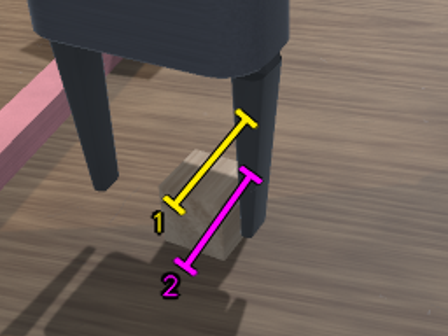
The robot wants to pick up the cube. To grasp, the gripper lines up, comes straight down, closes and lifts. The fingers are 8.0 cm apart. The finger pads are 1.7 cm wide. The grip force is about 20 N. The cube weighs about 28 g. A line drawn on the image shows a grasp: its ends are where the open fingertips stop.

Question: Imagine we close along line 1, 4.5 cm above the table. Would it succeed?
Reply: No
